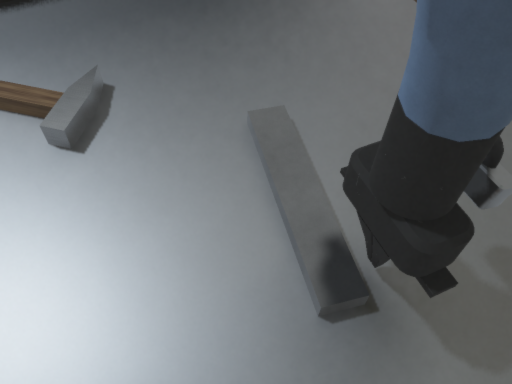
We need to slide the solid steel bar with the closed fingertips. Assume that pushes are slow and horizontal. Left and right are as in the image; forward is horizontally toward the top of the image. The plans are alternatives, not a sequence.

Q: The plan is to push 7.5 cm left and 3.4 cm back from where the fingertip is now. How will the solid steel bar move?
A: It slides, and turns clockwise by about 30° (seen from above).

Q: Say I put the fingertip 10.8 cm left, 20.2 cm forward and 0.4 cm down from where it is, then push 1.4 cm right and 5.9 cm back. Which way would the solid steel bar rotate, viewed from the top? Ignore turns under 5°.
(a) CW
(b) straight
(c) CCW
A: b

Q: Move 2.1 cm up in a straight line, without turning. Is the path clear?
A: Yes

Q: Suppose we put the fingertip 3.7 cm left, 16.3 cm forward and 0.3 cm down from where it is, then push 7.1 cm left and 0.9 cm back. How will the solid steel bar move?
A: It slides, and turns counterclockwise by about 20° (seen from above).

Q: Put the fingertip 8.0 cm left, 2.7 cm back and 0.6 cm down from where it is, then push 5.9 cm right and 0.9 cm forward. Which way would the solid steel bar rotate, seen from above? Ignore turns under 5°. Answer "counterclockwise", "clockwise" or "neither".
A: counterclockwise

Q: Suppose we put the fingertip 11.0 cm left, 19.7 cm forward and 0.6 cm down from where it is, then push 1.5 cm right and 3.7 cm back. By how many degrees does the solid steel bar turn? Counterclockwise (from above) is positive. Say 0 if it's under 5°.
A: 0
